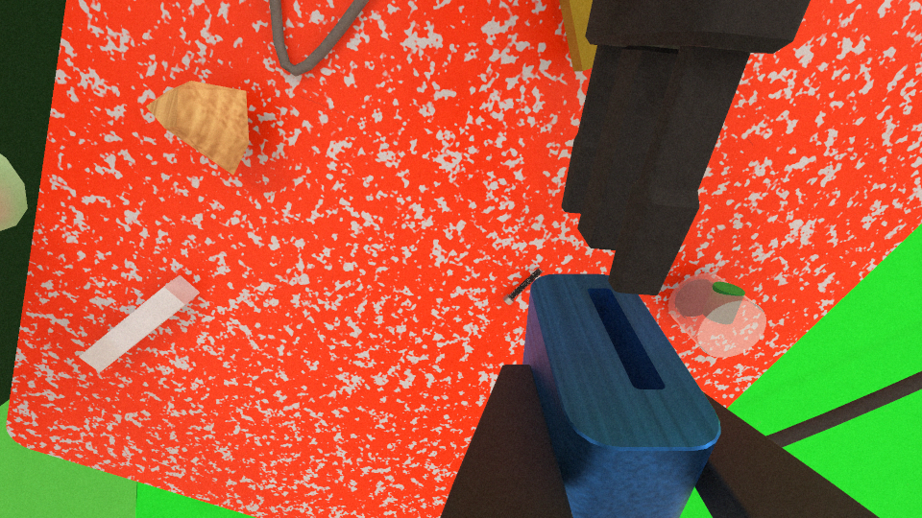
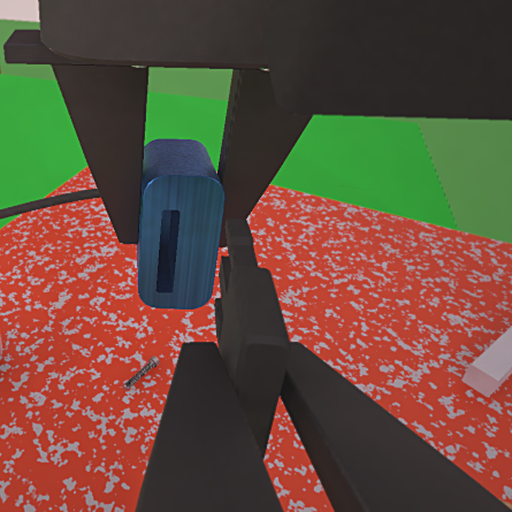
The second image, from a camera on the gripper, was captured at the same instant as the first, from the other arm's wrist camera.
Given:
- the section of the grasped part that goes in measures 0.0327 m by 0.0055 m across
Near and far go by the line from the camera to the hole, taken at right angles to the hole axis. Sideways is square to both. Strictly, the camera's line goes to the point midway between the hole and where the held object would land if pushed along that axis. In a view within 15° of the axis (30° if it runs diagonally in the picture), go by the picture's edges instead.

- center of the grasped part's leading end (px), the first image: (599, 241)
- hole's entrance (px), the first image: (620, 330)
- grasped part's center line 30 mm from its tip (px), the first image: (665, 11)
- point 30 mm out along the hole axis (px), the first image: (652, 202)
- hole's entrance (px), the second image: (167, 253)
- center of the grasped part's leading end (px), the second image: (229, 265)
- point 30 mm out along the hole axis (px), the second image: (175, 307)
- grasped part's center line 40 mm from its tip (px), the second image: (247, 376)
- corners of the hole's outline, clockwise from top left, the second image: (162, 209), (180, 210), (172, 293), (155, 292)
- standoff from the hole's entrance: 29.7 mm
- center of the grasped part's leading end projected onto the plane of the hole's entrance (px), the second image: (213, 216)
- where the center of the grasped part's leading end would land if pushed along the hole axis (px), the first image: (572, 381)
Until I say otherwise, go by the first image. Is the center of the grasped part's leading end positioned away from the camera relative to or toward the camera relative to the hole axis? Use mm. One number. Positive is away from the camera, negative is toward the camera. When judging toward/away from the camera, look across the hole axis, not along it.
-19.2
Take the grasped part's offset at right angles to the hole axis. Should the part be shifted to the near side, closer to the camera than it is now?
No
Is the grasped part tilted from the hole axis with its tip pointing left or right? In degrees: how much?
left, 4°
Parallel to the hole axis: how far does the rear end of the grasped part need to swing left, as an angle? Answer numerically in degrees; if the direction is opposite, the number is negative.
+4
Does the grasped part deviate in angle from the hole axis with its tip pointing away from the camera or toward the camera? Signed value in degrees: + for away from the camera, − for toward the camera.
-4
